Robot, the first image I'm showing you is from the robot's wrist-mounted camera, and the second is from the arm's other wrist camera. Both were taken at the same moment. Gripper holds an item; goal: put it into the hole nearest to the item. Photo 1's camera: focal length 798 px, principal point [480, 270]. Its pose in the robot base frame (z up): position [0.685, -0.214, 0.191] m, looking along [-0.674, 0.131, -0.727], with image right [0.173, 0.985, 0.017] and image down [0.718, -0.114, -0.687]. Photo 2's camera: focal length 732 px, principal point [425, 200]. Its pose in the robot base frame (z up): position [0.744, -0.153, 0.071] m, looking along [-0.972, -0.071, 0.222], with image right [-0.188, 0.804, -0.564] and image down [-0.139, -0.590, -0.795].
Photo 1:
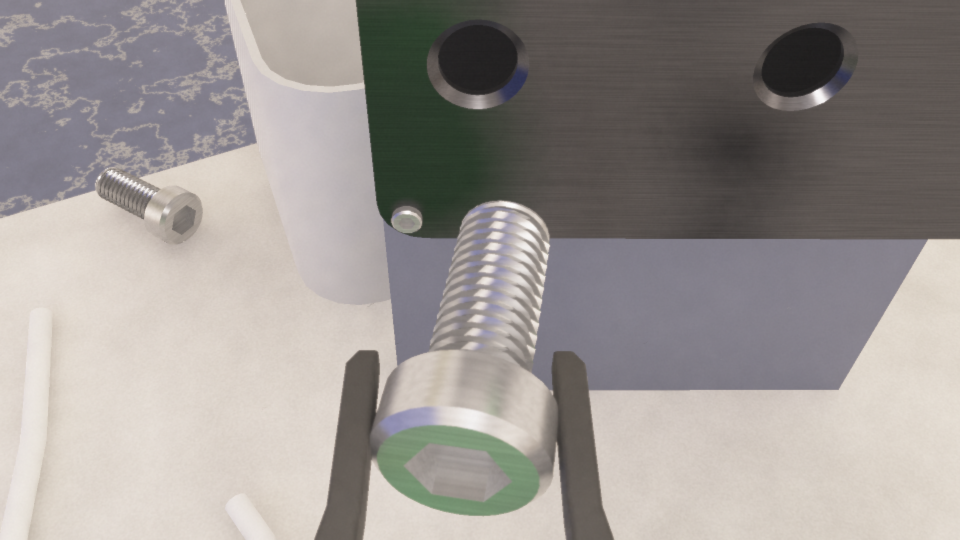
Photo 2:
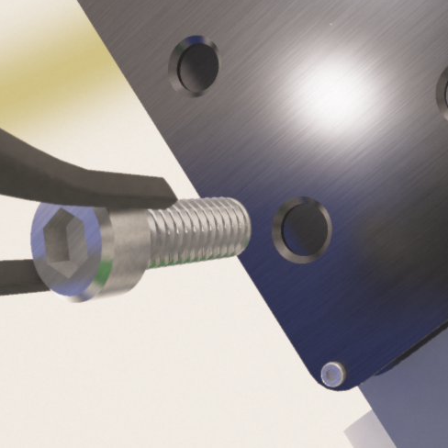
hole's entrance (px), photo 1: [478, 66]
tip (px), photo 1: [505, 233]
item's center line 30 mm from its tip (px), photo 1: [466, 426]
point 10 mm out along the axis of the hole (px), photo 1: [478, 103]
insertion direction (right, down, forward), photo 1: [-0.01, -0.73, 0.69]
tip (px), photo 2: [229, 227]
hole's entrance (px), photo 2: [301, 229]
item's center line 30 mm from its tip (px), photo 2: [96, 239]
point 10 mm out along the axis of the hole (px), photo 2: [280, 229]
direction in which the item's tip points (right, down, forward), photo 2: [0.46, -0.03, 0.89]
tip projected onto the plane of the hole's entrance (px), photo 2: [314, 228]
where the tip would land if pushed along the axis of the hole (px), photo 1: [497, 76]
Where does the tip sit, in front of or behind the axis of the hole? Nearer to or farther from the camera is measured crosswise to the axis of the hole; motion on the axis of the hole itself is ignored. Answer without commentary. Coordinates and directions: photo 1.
behind
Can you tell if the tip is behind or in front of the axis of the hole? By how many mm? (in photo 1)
behind, 2 mm
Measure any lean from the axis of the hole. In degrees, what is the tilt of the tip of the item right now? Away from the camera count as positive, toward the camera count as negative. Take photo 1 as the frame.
+2.5°
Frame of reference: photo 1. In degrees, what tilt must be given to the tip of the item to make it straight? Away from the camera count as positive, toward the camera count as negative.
-2.5°
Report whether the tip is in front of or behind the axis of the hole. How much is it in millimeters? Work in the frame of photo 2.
in front, 4 mm
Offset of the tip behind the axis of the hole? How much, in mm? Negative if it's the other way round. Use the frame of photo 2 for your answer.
-4
